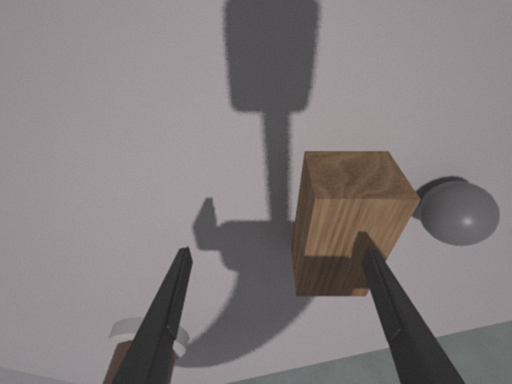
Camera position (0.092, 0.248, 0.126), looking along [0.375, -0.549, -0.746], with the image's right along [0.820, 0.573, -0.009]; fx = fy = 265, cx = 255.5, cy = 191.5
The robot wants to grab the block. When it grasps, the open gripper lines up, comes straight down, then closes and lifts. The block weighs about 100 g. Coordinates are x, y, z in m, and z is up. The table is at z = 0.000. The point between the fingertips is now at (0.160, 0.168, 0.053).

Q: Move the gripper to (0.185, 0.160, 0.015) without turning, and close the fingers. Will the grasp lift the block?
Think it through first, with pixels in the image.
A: Open fingertips: (234, 222) and (363, 223)
Their height above the table: 0.015 m
Way in: a finger hits the block at (379, 249).
Answer: No.

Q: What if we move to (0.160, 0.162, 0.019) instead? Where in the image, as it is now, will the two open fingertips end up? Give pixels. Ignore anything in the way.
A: (198, 209) and (338, 210)

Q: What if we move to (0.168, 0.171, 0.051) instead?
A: (210, 252) and (379, 254)
